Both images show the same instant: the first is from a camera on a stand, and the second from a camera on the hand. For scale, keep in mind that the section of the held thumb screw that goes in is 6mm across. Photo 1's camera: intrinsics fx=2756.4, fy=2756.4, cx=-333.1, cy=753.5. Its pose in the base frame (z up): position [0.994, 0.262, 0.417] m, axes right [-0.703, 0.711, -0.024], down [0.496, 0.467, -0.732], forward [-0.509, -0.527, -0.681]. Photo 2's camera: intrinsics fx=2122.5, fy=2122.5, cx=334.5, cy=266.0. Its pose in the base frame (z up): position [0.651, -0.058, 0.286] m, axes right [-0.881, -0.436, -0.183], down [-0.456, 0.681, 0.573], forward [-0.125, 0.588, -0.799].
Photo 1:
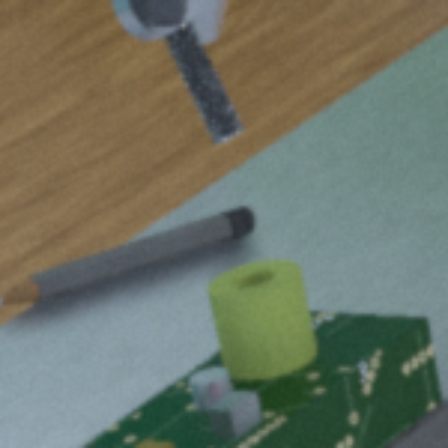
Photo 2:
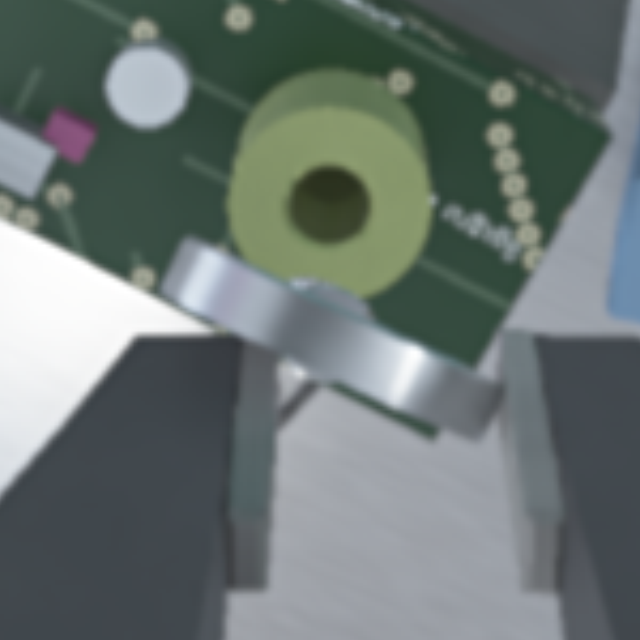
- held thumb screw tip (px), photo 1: [229, 136]
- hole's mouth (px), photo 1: [253, 278]
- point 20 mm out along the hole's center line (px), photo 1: [231, 171]
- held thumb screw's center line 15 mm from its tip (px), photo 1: [191, 57]
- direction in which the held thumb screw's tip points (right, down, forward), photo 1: [0.49, 0.84, 0.24]
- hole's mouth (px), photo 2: [329, 206]
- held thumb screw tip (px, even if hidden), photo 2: [304, 319]
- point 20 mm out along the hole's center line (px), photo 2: [326, 275]
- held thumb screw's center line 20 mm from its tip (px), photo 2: [324, 333]
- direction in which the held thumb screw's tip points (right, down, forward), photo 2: [-0.08, -0.02, 1.00]
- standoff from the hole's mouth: 26.7 mm
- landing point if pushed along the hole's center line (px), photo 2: [311, 220]
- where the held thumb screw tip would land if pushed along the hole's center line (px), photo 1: [259, 280]

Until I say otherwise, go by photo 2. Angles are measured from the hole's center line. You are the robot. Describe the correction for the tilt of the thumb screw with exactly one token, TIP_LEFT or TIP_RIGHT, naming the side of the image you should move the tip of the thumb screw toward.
TIP_RIGHT

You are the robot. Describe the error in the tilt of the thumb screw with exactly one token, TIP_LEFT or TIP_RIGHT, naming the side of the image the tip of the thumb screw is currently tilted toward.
TIP_LEFT

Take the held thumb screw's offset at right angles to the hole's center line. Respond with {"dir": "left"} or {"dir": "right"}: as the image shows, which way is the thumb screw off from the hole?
{"dir": "left"}

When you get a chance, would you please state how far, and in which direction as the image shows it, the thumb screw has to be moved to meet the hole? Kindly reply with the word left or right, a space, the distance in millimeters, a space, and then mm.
right 1.5 mm

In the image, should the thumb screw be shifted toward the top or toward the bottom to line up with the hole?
Toward the top

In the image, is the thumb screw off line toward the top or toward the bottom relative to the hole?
Toward the bottom

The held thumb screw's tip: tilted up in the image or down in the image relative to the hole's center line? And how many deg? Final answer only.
15° down

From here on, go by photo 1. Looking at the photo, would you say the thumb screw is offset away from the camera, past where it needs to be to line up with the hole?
No

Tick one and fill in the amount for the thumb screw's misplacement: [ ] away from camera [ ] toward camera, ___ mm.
Toward camera, 1.7 mm

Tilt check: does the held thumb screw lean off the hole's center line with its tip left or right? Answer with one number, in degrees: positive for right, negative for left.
+14

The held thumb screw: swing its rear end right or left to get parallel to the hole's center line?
right
